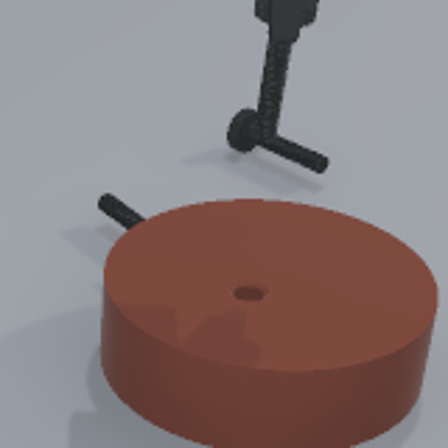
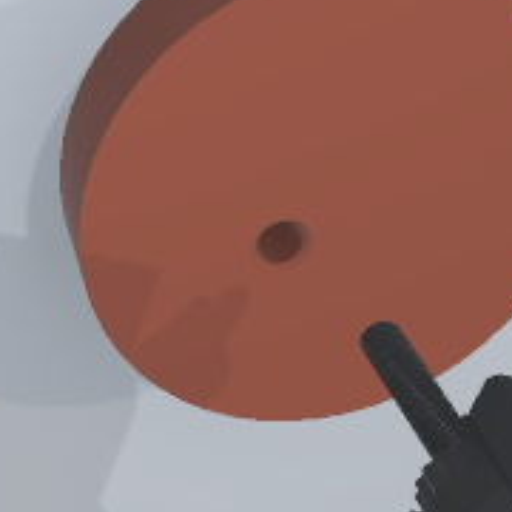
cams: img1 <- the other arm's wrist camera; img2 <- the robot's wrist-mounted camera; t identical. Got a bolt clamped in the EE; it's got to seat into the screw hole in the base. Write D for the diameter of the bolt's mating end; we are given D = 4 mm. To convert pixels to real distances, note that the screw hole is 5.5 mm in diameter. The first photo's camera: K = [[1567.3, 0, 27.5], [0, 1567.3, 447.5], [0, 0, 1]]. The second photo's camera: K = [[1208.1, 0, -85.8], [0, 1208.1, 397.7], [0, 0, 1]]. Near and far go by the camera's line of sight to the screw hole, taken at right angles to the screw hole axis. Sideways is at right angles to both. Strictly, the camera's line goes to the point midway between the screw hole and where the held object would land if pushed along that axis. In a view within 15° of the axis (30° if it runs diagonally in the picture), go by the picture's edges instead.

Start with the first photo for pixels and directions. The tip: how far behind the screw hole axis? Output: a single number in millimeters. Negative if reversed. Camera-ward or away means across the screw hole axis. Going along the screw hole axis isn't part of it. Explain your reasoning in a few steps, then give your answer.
The first photo: tip at (264, 135), screw hole at (249, 290)
The second photo: tip at (379, 336), screw hole at (281, 246)
Let g be the gap along the axis, d the offset away from the first photo's camera, and s the offset to the right in the first photo
s ≈ -0.3 mm
In the first photo it looks 25.3 mm out along the axis: 0.86 g + 0.51 d = 25.3
In the second photo it looks 3.3 mm across the axis (right is positive): 0.83 d + 0.56 s = 3.3
Solving: g = 26.9 mm, d = 4.2 mm
=> 4.2
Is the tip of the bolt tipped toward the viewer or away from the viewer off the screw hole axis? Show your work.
Tip at (264, 135)
10 mm back along its center line: (273, 79)
If it were straight, that would be at (270, 78)
The difference has a component of 1.0 px toward the viewer
At about 2.56 px/mm, that's 1.0 / 2.56 = 0.4 mm
Its back end leans asin(0.4 / 10) = 2° that way, so its tip points away from the viewer
=> Away
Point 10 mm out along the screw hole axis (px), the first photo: (254, 239)
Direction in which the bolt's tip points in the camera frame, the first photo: [-0.05, 0.77, 0.64]
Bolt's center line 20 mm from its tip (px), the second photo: (468, 471)
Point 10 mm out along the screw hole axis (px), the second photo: (307, 287)
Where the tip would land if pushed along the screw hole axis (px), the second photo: (297, 214)
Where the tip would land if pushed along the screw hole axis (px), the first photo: (248, 278)
